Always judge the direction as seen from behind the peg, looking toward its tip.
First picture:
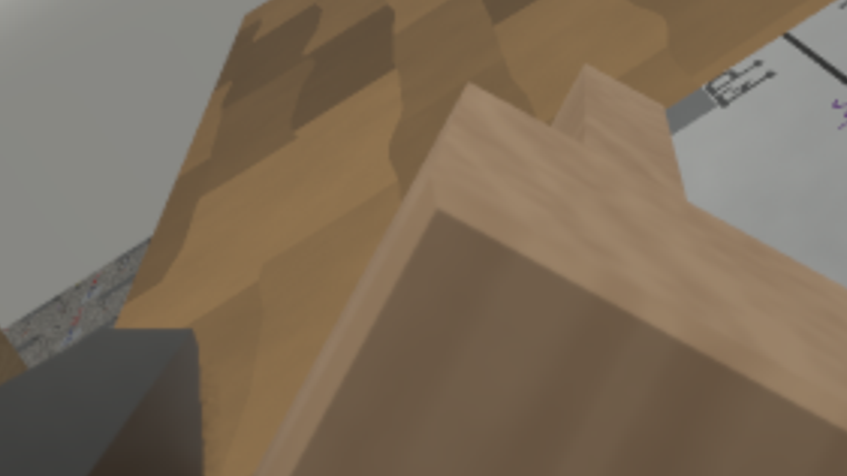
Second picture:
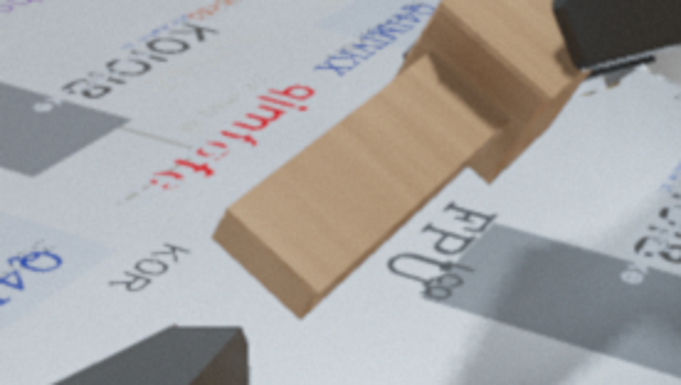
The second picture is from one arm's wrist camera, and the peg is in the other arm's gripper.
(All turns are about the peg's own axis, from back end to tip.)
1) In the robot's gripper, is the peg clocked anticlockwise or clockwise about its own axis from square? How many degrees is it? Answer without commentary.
Clockwise, 29°
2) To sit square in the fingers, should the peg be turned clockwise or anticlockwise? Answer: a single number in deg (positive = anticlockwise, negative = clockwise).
29
